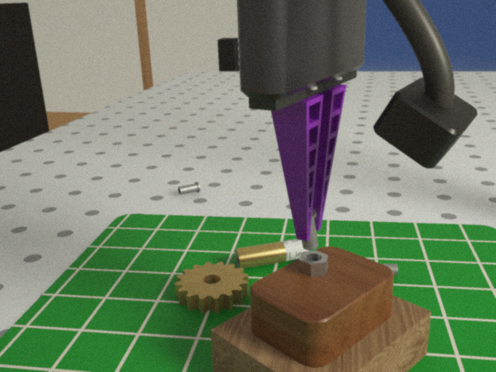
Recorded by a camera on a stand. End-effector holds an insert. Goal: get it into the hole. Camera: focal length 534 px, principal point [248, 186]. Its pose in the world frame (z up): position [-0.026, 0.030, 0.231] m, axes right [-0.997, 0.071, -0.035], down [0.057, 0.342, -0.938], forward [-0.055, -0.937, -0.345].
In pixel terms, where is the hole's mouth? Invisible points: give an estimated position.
[313, 257]

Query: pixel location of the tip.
[310, 245]

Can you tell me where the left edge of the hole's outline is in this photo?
[305, 257]

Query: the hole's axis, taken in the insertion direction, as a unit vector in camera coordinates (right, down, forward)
[0.04, 0.94, 0.35]

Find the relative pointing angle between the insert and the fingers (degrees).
12

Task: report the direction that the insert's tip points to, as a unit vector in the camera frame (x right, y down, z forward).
[0.19, 0.86, 0.47]

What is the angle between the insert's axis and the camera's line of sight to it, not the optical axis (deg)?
55

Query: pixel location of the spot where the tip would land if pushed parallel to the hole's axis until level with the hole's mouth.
[310, 252]

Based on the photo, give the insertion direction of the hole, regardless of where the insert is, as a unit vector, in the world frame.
[0.00, 0.00, -1.00]

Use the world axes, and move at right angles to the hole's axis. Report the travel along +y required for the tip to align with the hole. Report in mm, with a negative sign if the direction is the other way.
+6.2

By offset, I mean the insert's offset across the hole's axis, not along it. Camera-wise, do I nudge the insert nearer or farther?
nearer

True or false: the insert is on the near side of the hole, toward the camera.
False

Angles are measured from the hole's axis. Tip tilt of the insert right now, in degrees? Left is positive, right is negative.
-8°

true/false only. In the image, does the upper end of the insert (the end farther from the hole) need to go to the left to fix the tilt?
false

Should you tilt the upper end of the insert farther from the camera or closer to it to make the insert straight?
farther

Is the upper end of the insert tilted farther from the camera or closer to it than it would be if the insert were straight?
closer

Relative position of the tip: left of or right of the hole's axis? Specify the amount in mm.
2.1 mm left

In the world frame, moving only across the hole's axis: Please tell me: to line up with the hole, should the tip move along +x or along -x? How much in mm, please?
0.9 mm -x

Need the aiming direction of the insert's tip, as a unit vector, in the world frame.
[-0.16, -0.13, -0.98]
